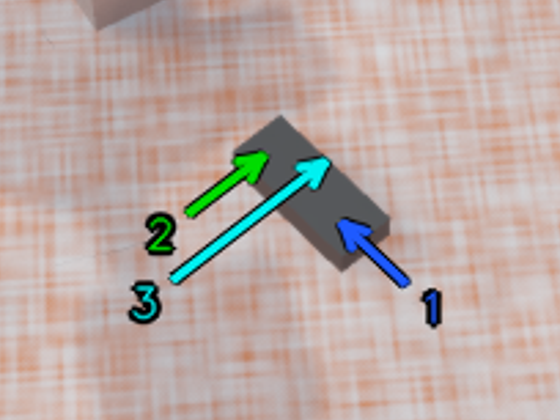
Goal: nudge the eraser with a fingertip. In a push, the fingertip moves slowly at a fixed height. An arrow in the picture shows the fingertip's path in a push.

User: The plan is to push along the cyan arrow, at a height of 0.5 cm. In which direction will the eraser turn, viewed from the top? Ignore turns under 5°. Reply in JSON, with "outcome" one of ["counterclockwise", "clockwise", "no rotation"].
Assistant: {"outcome": "clockwise"}
